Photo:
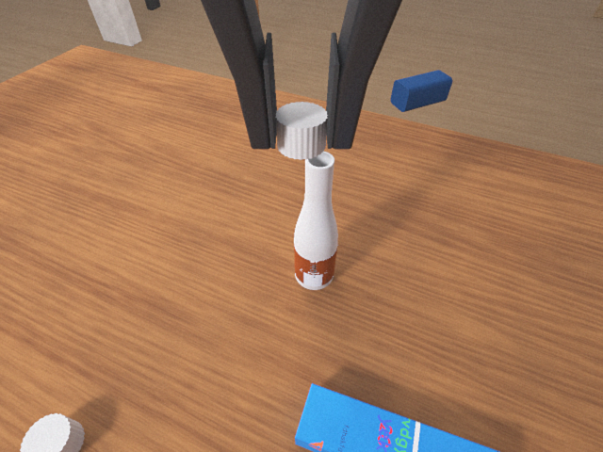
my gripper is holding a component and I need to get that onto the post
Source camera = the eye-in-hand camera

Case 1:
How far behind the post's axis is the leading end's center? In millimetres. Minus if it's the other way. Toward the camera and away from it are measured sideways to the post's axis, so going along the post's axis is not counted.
-7
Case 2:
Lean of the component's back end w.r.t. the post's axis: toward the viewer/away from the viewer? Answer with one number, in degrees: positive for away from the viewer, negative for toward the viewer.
2
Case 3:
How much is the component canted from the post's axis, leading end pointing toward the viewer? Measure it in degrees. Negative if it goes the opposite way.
2
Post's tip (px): (320, 159)
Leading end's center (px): (301, 145)
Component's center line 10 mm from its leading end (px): (301, 122)
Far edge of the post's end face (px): (320, 150)
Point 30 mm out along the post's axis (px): (323, 94)
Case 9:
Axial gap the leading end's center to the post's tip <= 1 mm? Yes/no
No
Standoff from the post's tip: 13 mm
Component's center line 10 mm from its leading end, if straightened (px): (301, 122)
